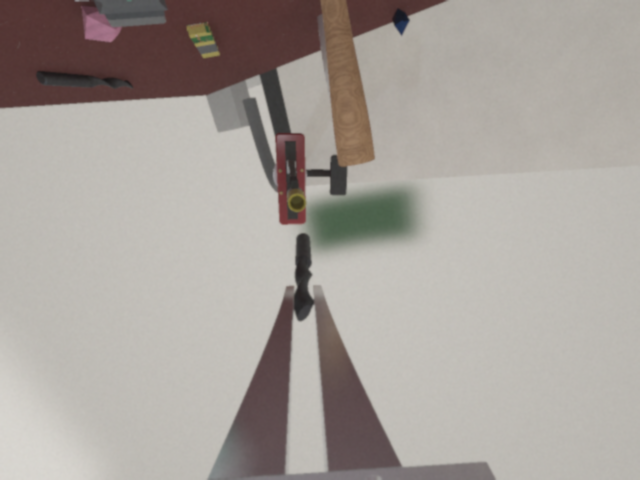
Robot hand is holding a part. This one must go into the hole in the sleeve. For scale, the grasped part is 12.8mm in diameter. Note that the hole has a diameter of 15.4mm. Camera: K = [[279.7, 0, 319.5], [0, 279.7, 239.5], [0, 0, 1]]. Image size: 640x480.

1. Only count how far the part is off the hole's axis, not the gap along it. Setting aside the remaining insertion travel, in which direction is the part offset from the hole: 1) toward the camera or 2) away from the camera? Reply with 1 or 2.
2

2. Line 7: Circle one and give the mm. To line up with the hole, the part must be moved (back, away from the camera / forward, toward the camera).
Forward, toward the camera, 18 mm

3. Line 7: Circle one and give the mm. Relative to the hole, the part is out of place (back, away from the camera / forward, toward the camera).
Back, away from the camera, 18 mm

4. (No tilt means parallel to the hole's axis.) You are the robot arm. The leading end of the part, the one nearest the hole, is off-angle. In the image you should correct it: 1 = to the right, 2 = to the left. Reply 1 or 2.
2
